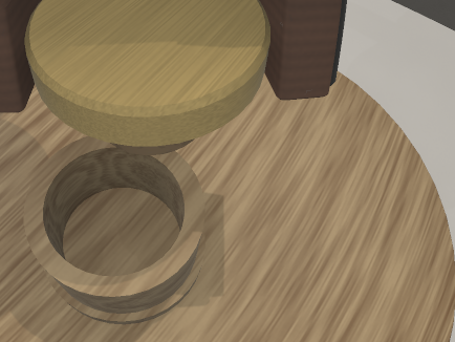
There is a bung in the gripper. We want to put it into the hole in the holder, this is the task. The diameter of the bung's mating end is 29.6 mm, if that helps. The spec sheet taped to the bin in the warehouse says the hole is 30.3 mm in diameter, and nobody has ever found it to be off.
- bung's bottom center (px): [150, 107]
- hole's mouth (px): [112, 208]
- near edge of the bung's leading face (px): [159, 154]
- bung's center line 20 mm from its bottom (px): [147, 31]
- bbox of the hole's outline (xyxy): [43, 147, 184, 276]
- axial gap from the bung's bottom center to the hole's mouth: 15.0 mm
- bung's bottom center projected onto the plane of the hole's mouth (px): [152, 144]
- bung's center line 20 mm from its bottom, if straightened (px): [147, 39]
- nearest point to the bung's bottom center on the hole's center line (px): [104, 177]

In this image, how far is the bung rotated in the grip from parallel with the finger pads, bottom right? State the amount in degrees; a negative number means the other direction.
0.0

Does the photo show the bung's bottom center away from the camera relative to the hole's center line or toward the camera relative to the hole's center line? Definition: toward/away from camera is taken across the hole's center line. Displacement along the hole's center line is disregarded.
away

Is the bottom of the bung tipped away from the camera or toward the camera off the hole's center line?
toward

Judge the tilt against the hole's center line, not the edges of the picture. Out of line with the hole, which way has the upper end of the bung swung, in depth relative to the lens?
Away from the lens

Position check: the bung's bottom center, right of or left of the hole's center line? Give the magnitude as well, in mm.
right, 10.5 mm

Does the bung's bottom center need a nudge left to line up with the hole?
yes

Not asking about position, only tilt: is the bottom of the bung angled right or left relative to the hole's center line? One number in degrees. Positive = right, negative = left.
-0.7
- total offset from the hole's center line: 17.8 mm
